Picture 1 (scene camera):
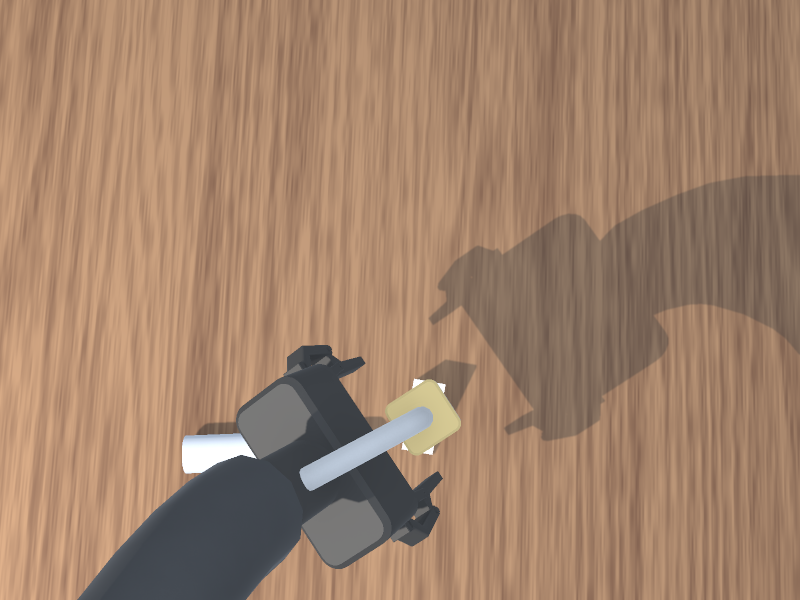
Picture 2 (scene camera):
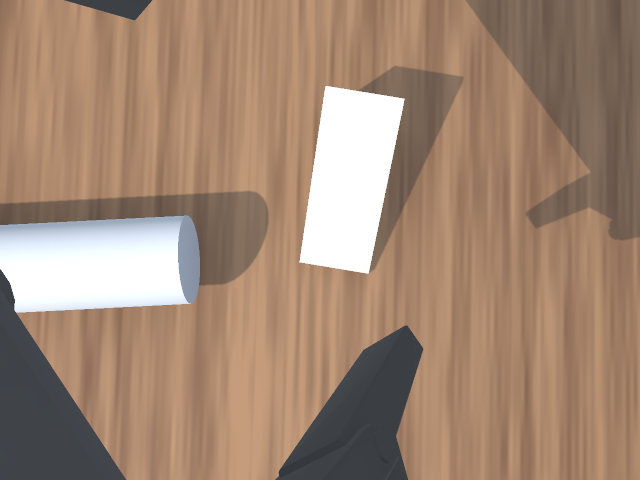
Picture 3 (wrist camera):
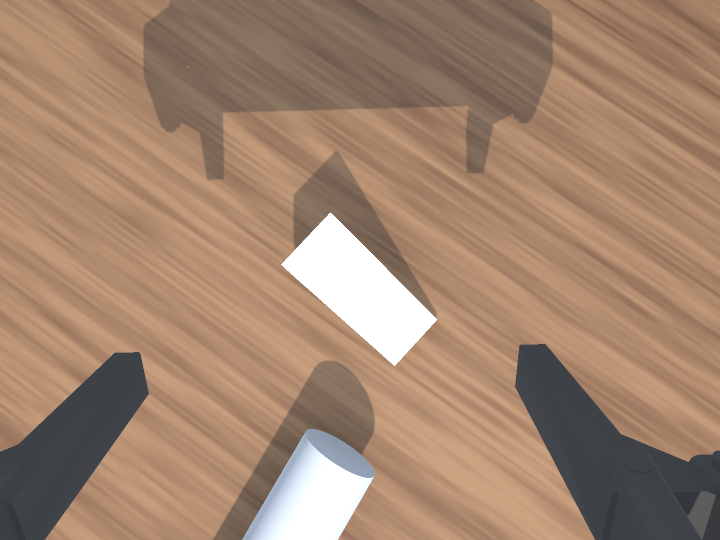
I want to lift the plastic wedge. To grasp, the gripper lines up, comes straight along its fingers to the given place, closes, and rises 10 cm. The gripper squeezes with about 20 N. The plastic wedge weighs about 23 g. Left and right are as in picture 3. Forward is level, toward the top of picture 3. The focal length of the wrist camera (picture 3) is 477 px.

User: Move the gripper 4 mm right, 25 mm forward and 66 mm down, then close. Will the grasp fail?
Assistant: No.

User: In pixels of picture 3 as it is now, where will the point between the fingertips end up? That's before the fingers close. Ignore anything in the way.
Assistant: (352, 284)

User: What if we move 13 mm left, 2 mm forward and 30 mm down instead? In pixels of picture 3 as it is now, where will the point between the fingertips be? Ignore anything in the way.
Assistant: (296, 351)

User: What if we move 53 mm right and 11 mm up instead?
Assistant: (552, 377)
